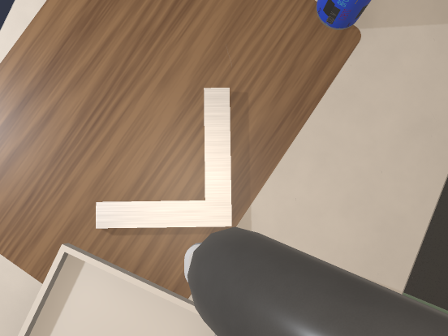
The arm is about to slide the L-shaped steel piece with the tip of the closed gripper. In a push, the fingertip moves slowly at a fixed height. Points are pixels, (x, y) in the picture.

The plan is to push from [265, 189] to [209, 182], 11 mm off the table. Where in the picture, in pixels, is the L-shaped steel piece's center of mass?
[189, 181]

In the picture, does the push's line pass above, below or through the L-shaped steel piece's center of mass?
Through it

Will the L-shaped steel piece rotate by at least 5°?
No
